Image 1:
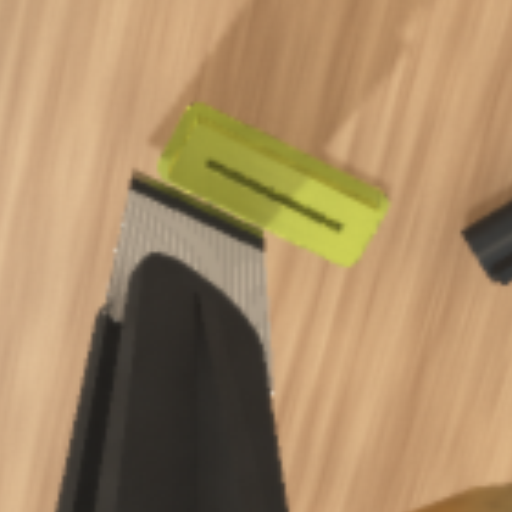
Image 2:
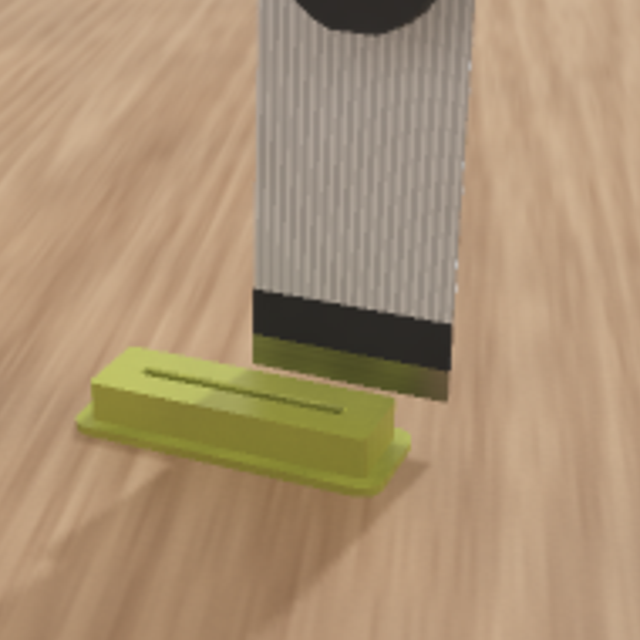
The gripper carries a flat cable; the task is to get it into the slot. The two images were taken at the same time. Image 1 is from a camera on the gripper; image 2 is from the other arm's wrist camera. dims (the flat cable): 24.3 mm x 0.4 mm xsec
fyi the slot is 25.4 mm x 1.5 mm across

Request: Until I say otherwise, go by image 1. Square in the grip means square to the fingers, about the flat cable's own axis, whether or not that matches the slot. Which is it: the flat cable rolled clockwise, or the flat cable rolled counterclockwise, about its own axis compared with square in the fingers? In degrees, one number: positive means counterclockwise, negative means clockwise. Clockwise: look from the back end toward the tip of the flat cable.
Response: 12.5
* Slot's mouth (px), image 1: [274, 196]
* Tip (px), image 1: [198, 200]
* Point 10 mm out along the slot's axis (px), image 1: [277, 217]
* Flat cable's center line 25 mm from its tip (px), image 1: [195, 256]
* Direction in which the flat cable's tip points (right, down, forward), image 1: [0.02, -0.30, 0.95]
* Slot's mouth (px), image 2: [240, 389]
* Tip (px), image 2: [347, 382]
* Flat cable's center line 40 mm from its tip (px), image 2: [360, 54]
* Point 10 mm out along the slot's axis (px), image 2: [239, 313]
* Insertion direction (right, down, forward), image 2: [0.03, 0.93, 0.37]
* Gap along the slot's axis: 0.3 mm
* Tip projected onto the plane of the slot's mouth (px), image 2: [347, 384]
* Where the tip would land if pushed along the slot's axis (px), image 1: [198, 200]
